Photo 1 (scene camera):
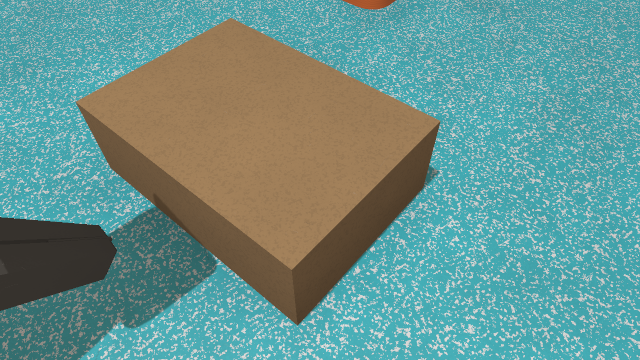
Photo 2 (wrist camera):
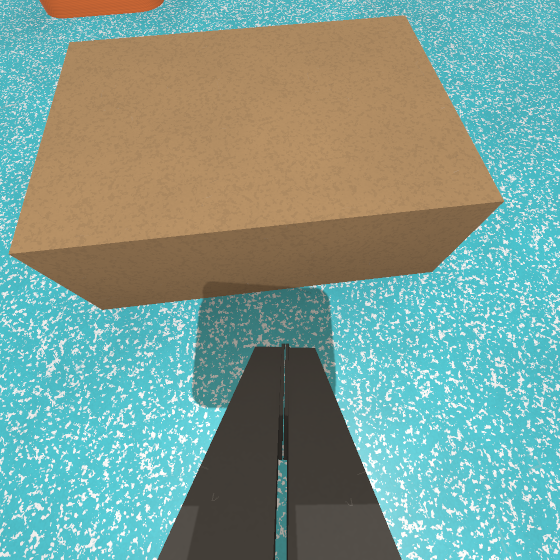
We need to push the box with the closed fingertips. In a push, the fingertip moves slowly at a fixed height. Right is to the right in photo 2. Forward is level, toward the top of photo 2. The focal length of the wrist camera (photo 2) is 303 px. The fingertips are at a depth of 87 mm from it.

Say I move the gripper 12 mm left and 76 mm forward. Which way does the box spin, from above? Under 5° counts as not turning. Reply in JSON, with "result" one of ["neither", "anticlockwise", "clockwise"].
{"result": "neither"}

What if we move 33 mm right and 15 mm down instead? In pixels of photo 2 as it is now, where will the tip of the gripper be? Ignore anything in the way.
(382, 370)
